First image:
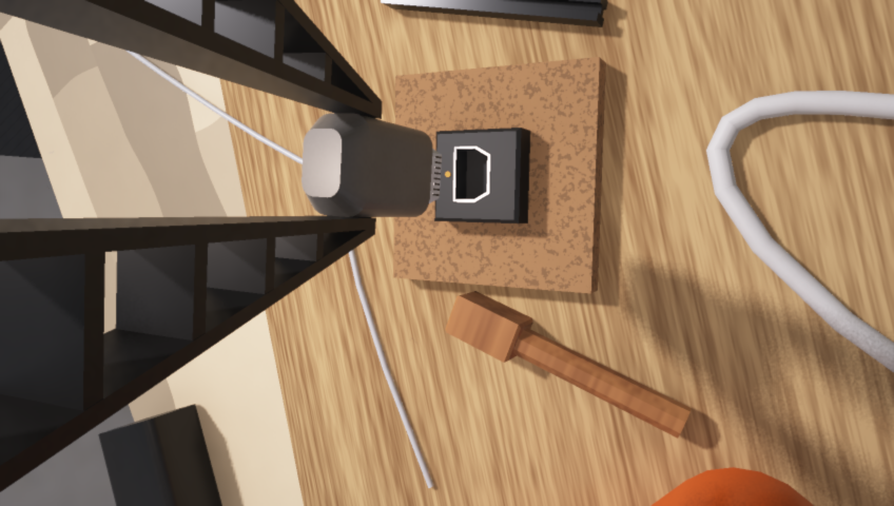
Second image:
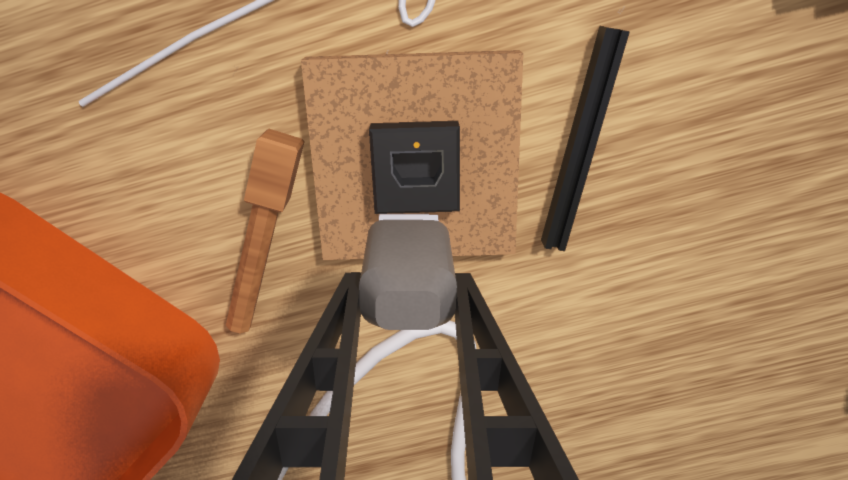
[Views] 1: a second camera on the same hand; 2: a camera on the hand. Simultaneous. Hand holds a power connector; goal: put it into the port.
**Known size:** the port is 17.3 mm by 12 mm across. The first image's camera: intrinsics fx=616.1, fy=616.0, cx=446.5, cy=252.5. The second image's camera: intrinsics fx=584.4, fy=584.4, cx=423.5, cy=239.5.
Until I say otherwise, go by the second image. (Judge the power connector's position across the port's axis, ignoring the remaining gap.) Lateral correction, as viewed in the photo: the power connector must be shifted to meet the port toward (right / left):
Right
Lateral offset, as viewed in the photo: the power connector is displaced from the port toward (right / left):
Left
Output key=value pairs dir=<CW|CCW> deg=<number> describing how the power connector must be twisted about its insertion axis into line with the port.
dir=CCW deg=3
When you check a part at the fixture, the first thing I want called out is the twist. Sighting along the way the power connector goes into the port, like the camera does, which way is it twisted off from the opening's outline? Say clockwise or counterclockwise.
clockwise
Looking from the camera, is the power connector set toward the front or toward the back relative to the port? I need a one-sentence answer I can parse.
It is set toward the back.
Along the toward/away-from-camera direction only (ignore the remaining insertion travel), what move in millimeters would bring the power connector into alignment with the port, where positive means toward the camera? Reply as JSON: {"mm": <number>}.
{"mm": 5.6}
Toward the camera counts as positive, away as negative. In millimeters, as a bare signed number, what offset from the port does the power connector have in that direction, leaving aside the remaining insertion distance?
-5.6
